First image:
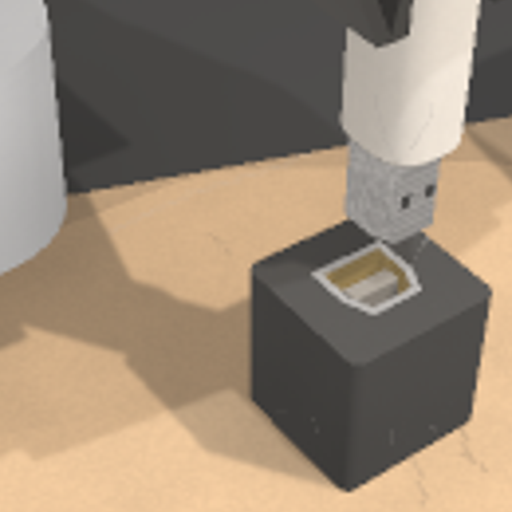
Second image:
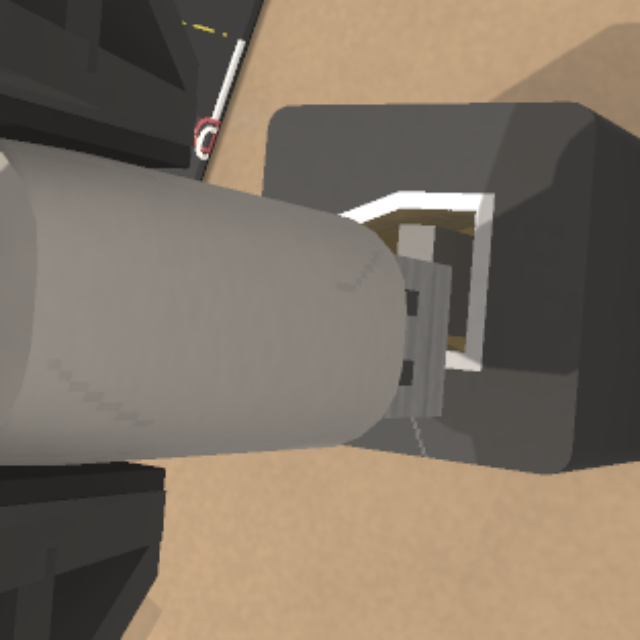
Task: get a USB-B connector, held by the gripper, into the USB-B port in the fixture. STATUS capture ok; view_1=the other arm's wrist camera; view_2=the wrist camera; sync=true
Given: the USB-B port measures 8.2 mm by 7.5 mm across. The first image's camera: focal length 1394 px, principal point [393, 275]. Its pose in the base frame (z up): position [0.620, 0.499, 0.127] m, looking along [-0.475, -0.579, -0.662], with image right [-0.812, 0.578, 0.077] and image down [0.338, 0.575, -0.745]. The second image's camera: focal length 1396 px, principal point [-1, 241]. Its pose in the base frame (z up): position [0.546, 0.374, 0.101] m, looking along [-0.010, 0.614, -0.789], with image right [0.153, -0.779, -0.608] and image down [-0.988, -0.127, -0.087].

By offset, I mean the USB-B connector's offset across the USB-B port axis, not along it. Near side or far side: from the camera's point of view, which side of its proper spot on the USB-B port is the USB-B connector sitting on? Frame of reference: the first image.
Far side
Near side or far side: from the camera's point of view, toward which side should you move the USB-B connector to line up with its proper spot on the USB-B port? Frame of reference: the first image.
Near side
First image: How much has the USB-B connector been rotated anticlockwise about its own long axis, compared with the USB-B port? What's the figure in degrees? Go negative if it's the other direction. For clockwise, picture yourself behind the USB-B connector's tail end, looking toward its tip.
0
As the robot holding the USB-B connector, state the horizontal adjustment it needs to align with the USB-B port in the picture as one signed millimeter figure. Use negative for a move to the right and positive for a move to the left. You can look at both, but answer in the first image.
+2 mm
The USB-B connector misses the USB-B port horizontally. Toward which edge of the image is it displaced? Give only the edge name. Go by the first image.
right
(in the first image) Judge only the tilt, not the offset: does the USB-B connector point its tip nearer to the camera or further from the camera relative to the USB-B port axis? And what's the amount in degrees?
0°
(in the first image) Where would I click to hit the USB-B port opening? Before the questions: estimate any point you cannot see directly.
[371, 279]
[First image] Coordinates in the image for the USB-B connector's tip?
[392, 219]
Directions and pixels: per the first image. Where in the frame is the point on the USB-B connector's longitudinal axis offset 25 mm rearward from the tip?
[411, 27]
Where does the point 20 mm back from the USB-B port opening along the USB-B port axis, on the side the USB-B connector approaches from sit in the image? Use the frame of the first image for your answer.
[384, 137]
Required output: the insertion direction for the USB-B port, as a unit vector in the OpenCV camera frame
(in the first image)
[-0.08, 0.75, 0.66]
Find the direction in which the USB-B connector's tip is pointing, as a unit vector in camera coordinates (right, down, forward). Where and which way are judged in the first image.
[-0.08, 0.74, 0.66]
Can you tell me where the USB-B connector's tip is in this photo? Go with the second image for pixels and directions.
[383, 335]
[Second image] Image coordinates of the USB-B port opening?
[407, 277]
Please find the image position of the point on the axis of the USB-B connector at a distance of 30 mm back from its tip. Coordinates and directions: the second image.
[75, 308]
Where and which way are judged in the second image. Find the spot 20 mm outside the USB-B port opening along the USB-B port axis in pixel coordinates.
[251, 249]
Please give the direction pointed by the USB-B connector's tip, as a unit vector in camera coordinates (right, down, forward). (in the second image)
[0.61, 0.09, 0.79]
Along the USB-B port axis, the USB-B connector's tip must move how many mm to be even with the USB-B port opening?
6 mm
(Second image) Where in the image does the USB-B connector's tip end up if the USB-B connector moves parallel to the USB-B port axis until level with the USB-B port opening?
[425, 339]
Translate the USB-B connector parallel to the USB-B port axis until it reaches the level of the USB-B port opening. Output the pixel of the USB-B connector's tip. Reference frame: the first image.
[387, 261]
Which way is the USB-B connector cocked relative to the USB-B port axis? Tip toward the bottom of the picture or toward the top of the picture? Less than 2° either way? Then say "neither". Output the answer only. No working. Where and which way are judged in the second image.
neither
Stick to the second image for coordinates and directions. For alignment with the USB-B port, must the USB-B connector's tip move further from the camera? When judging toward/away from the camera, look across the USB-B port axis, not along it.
Yes
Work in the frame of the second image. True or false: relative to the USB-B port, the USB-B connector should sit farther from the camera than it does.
True
